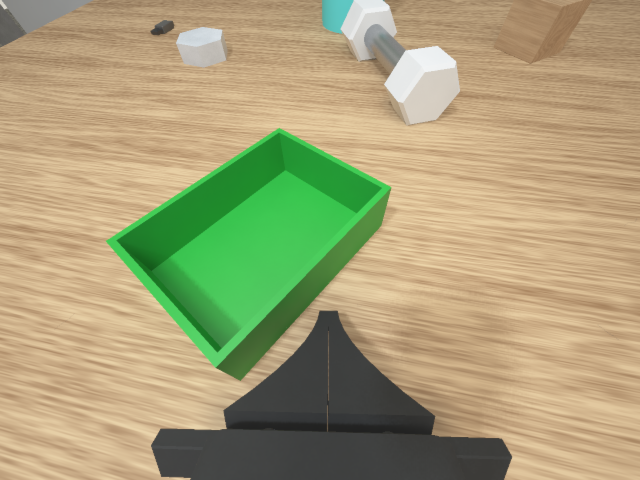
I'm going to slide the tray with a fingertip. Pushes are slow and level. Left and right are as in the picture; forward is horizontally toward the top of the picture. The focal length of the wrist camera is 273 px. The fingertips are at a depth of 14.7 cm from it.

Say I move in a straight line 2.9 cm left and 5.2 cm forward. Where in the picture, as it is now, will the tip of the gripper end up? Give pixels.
(282, 242)

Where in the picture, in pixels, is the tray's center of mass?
(264, 237)

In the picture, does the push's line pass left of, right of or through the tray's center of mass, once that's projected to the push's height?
Right of it

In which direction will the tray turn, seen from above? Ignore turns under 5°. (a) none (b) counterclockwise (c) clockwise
b
